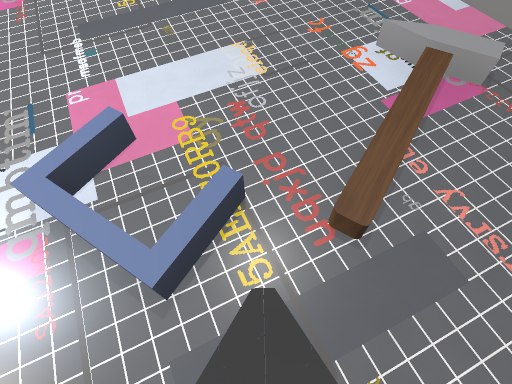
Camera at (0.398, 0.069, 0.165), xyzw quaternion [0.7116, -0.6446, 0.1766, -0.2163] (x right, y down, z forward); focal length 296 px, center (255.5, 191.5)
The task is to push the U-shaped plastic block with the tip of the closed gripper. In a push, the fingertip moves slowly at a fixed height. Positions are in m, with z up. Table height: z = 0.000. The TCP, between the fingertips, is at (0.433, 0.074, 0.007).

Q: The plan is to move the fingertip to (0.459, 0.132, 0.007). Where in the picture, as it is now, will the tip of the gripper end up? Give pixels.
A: (167, 241)

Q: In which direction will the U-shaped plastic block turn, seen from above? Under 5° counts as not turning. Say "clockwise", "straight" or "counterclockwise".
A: straight

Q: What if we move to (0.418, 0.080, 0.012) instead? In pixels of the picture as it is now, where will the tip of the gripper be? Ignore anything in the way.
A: (245, 327)

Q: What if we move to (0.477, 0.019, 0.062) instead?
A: (402, 173)

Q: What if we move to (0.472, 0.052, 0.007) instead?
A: (306, 232)

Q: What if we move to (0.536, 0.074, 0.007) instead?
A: (277, 146)
